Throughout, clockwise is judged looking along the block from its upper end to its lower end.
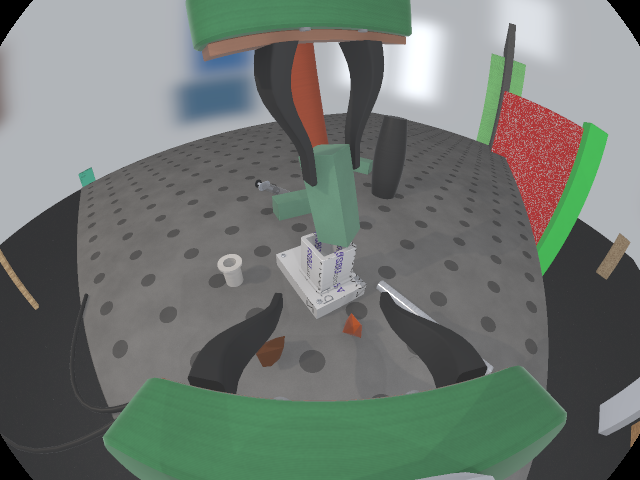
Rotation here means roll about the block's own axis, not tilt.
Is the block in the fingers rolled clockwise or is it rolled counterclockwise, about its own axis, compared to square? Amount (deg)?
27 degrees counterclockwise
